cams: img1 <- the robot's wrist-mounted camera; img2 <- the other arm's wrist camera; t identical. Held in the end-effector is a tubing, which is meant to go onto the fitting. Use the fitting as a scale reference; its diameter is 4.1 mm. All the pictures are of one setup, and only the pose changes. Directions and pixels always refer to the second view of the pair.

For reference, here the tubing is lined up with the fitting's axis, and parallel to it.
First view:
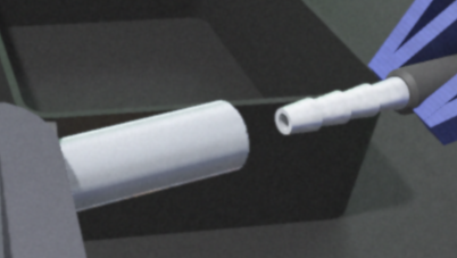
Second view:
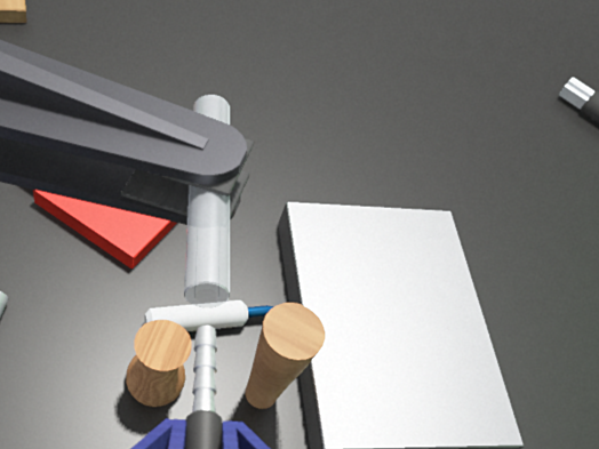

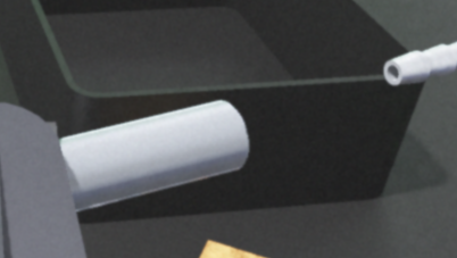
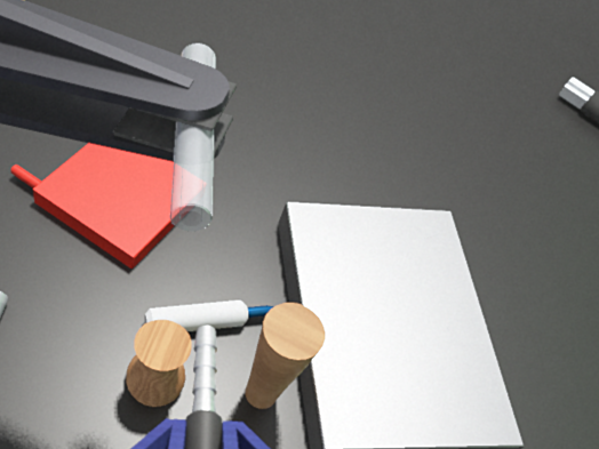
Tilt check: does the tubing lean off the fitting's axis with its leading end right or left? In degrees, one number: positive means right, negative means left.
0
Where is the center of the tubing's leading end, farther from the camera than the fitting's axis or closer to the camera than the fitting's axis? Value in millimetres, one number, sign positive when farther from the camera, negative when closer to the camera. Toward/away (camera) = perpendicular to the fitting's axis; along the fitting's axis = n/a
-0.1
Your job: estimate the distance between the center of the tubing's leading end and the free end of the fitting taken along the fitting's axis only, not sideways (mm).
26.1

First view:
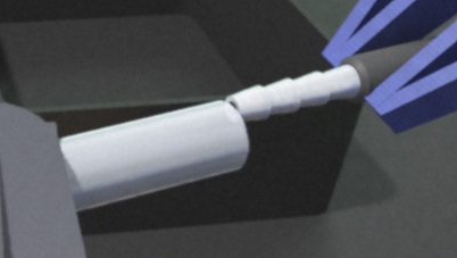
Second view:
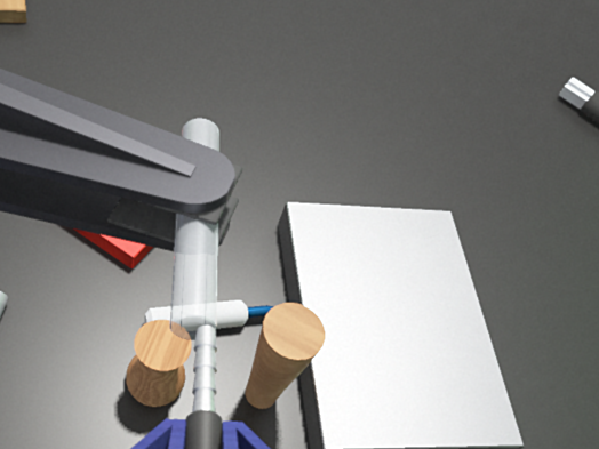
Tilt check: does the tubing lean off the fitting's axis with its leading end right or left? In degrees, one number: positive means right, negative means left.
0
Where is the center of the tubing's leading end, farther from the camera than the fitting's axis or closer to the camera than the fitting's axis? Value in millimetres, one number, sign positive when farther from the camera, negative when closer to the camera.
+1.7
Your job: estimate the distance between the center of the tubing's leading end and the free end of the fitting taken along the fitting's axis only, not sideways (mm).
1.3

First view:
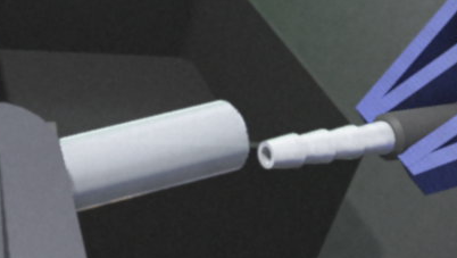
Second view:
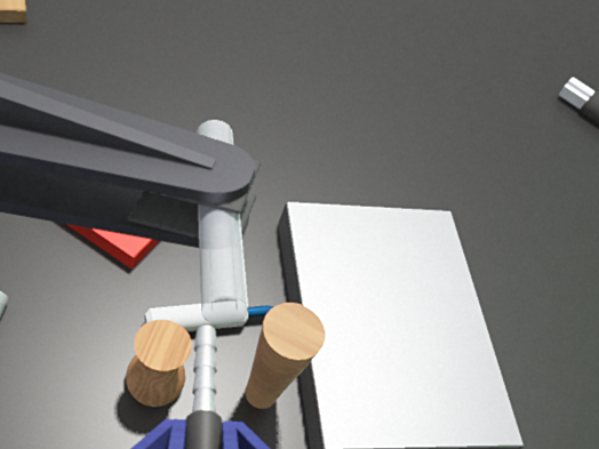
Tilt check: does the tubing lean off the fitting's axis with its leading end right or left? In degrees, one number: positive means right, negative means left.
+3
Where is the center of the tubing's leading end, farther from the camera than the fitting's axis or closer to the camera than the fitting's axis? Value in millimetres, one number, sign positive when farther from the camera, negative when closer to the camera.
-0.7
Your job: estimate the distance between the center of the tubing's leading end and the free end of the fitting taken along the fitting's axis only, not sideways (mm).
3.4

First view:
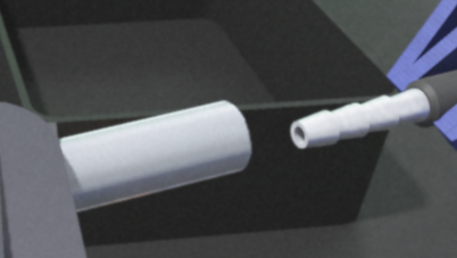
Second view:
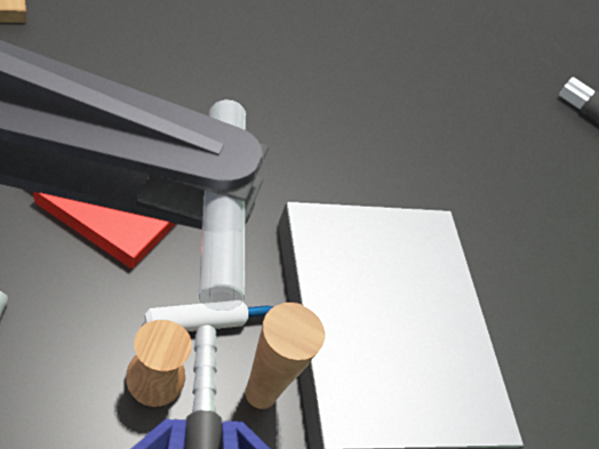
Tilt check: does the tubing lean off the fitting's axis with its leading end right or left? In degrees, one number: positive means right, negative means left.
-1
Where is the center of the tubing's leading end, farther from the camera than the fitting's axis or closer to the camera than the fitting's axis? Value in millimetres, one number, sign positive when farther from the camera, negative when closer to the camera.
+0.5
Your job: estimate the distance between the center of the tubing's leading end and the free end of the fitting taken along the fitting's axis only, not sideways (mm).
7.2
